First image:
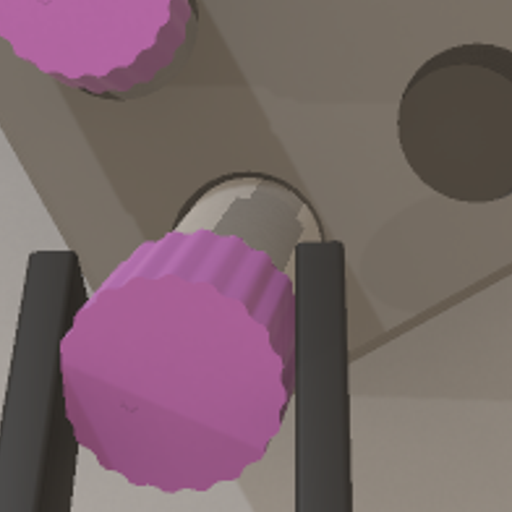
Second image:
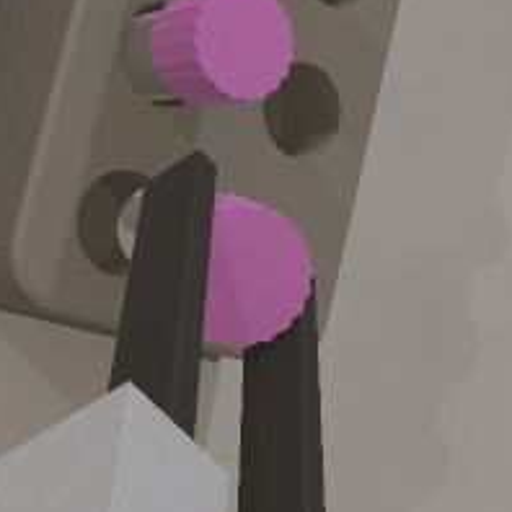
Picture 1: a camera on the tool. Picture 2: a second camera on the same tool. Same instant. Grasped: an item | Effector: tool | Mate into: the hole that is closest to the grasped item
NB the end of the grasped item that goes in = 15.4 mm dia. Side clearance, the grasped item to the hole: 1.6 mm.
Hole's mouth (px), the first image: (247, 250)
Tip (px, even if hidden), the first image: (253, 243)
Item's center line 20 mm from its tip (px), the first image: (221, 298)
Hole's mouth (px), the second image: (125, 223)
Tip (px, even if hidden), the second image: (161, 227)
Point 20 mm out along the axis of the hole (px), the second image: (185, 226)
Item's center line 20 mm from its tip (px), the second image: (196, 247)
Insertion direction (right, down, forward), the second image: [-0.59, -0.03, 0.80]
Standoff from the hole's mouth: 9.9 mm
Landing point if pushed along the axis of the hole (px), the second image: (133, 225)
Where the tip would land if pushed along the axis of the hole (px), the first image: (259, 243)
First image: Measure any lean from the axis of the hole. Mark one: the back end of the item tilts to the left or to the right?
left
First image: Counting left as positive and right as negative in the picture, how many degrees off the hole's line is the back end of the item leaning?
5°
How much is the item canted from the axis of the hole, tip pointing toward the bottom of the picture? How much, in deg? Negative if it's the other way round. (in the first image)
-16
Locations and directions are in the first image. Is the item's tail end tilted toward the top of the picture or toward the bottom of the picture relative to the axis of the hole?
Down
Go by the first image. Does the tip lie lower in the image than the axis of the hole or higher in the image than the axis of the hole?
Higher
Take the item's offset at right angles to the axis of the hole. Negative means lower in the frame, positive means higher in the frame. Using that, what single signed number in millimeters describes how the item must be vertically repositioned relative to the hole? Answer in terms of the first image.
-0.8 mm
